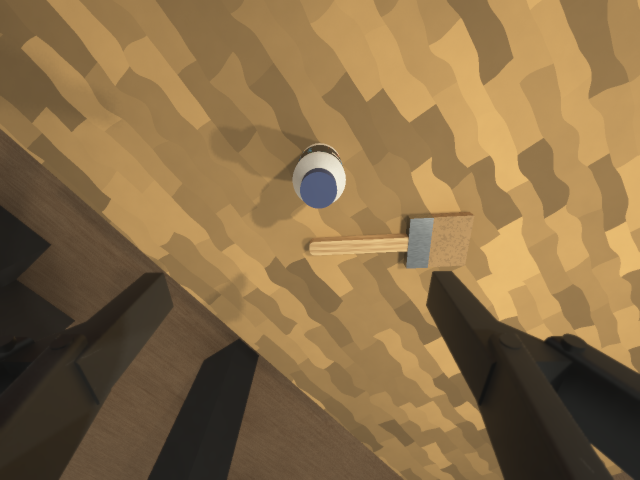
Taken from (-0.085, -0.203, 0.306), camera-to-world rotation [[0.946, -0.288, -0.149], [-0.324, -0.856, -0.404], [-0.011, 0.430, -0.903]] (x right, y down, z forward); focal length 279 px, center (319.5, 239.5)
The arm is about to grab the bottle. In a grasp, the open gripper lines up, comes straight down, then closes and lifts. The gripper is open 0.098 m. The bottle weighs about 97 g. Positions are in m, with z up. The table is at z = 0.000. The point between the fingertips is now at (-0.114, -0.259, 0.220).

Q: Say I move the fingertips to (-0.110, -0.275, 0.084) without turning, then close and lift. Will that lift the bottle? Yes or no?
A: No
